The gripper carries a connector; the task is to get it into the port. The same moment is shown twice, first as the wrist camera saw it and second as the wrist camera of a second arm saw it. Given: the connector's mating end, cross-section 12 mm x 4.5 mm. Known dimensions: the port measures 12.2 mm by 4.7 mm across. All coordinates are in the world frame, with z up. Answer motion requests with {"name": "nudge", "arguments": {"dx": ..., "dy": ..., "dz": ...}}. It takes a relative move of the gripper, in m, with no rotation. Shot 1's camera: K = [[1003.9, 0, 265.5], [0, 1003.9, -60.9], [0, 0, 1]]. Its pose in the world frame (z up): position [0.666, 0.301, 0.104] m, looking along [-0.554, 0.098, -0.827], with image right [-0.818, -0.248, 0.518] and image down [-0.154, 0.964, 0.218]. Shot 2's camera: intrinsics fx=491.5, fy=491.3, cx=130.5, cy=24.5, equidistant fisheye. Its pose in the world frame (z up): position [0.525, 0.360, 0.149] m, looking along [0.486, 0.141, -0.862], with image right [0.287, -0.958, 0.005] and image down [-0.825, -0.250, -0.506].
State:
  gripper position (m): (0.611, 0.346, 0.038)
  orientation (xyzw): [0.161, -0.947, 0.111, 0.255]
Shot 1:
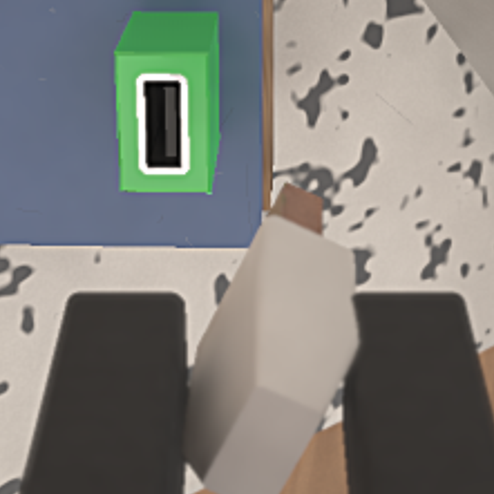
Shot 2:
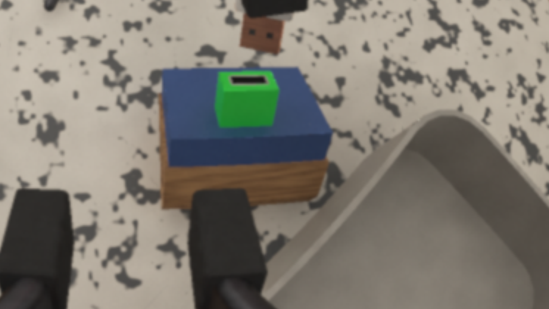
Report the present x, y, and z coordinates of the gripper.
(0.611, 0.346, 0.038)
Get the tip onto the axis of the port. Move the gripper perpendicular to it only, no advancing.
{"name": "nudge", "arguments": {"dx": 0.013, "dy": 0.001, "dz": -0.008}}
